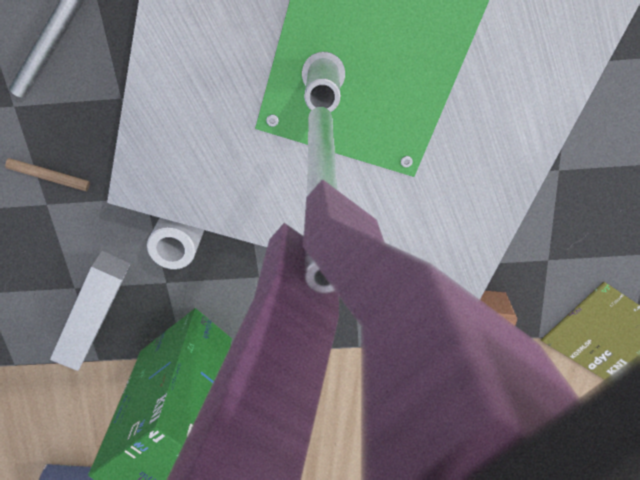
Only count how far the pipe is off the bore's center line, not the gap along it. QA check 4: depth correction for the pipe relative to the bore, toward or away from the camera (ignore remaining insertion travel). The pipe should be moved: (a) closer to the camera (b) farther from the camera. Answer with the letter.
a
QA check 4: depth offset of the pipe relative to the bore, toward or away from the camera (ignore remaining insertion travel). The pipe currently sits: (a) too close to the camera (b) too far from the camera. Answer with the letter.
b
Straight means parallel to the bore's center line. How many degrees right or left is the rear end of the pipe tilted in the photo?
2° right.
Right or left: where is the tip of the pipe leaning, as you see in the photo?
left
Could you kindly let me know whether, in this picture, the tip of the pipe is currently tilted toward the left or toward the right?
The tip is tilted toward the left.
